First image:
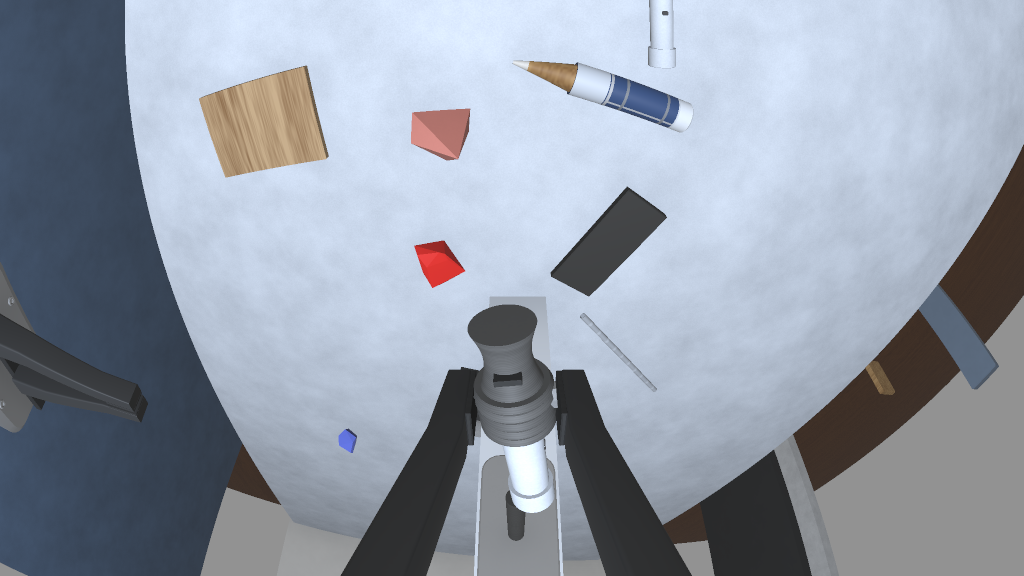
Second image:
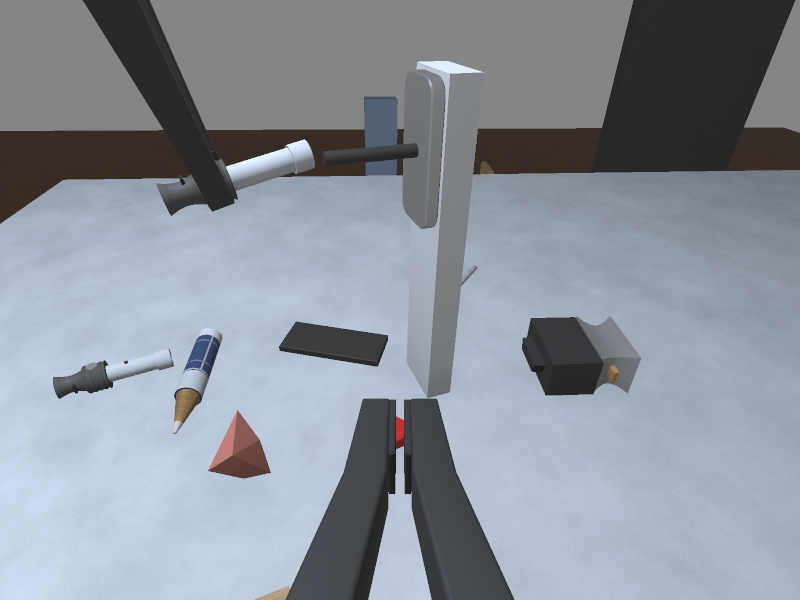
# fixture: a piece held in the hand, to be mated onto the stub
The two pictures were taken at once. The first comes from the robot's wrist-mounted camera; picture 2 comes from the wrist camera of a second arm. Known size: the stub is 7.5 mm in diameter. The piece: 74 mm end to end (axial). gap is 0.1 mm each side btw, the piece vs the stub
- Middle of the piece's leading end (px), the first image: (533, 494)
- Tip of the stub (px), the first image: (516, 497)
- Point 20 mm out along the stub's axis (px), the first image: (515, 476)
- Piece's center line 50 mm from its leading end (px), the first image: (515, 397)
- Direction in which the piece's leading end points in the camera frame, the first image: [0.12, 0.86, 0.50]
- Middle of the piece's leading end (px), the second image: (309, 153)
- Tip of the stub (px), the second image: (323, 158)
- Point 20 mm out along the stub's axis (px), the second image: (284, 162)
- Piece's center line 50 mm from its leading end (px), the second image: (213, 184)
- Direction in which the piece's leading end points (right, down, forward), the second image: [0.87, -0.39, 0.29]
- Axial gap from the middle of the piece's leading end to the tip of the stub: 6 mm
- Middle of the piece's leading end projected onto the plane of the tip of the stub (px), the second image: (321, 152)
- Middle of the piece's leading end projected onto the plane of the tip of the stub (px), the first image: (532, 500)

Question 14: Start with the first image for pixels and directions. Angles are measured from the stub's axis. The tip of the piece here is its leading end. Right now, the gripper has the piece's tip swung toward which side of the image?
Right

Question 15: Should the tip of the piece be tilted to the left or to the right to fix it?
The tip should be tilted to the left.

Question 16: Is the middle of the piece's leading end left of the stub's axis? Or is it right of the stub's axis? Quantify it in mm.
Right, 6 mm

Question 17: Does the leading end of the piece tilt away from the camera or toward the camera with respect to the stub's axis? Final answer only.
Toward

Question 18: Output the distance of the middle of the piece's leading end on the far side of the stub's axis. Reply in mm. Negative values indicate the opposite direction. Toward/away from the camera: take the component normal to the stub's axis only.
-1

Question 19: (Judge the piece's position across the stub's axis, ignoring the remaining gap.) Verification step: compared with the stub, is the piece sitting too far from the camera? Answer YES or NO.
NO

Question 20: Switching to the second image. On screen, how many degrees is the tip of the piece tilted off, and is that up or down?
12°, up

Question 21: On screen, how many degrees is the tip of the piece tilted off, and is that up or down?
12°, up
